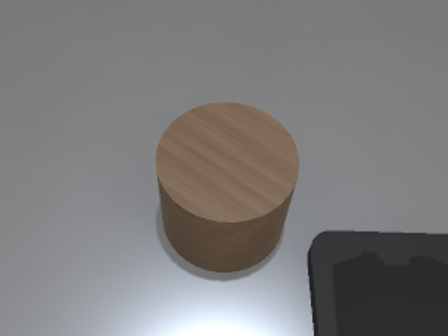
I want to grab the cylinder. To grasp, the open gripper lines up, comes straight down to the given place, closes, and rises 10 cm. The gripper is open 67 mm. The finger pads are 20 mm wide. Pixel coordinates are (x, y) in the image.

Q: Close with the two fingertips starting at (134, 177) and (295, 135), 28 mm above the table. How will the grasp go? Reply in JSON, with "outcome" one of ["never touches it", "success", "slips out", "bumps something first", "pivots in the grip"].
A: {"outcome": "success"}
